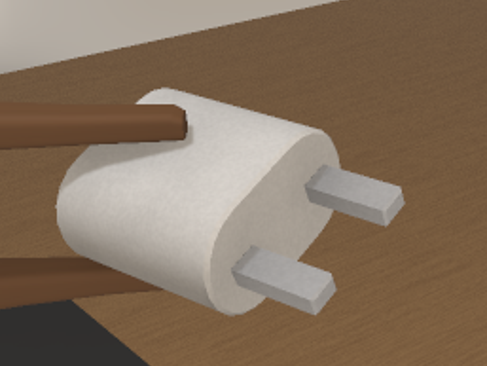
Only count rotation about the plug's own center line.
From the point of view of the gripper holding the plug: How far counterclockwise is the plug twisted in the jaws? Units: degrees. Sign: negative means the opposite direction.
-17.7
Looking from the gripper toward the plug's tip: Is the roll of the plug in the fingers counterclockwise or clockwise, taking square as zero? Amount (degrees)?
clockwise, 17.7 deg
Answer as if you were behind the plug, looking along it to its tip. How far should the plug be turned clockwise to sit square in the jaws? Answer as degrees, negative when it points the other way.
-17.7
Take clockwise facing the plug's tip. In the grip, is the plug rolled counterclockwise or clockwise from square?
counterclockwise
